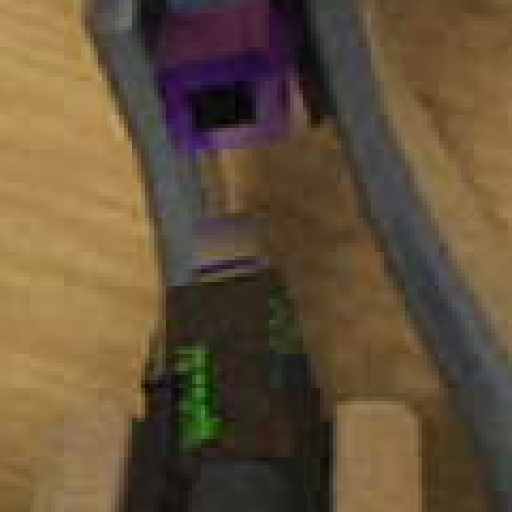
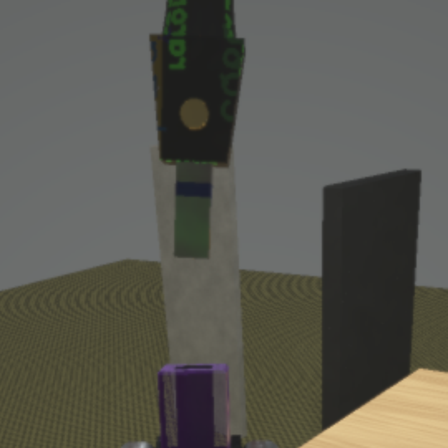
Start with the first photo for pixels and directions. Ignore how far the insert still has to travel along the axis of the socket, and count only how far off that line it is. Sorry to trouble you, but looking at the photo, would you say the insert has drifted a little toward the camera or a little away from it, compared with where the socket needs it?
away
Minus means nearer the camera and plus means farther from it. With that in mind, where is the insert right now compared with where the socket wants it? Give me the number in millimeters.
+3 mm
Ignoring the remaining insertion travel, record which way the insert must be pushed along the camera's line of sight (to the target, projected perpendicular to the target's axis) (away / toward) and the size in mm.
Toward, 3 mm
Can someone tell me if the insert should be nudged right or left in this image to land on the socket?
It should be nudged left.
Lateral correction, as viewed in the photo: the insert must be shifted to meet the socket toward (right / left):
Left
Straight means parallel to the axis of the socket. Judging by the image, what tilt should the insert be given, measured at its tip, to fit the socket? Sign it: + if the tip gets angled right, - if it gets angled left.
4°
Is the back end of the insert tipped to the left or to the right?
right
